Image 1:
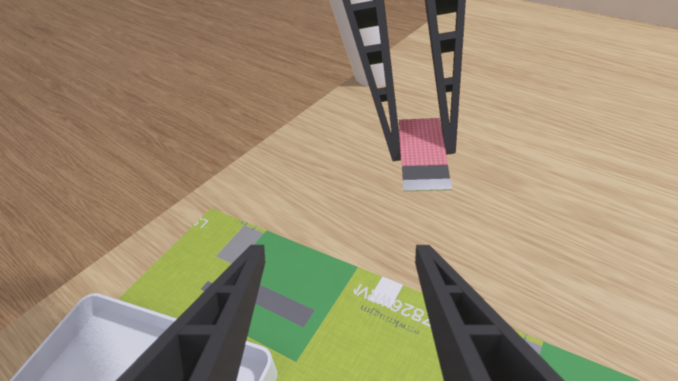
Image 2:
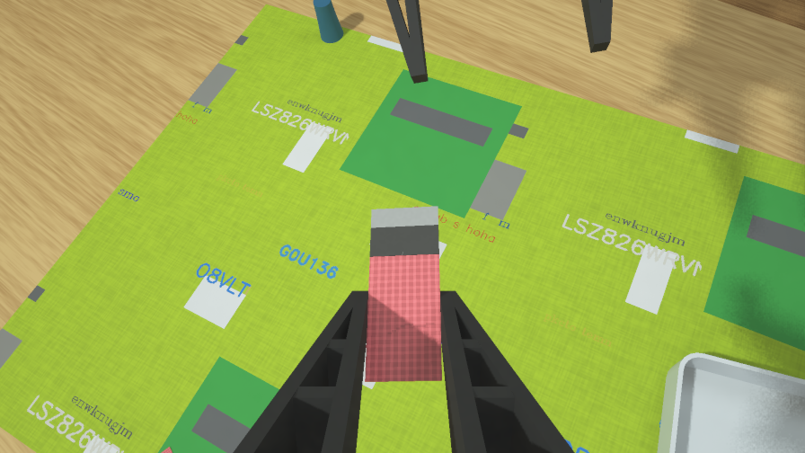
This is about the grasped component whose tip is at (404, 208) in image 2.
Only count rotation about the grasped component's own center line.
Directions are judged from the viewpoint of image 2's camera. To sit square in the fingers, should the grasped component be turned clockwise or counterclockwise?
Clockwise
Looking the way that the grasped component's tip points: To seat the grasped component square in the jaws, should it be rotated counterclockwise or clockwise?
Clockwise
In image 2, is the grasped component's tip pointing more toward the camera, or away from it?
Away
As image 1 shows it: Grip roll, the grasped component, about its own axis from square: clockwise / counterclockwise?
Clockwise
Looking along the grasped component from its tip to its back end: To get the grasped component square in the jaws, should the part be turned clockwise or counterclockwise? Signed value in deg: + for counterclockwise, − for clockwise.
7
